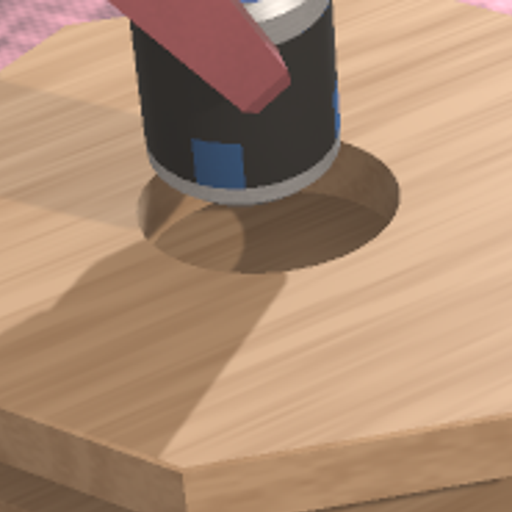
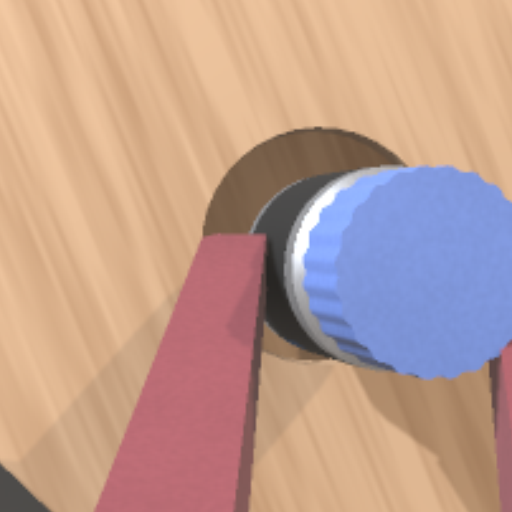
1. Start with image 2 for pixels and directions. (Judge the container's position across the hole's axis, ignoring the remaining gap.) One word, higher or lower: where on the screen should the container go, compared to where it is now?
higher
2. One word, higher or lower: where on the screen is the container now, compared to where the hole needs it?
lower
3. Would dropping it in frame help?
No
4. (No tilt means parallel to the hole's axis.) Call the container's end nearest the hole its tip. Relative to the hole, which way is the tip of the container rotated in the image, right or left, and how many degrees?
Left, 9 degrees
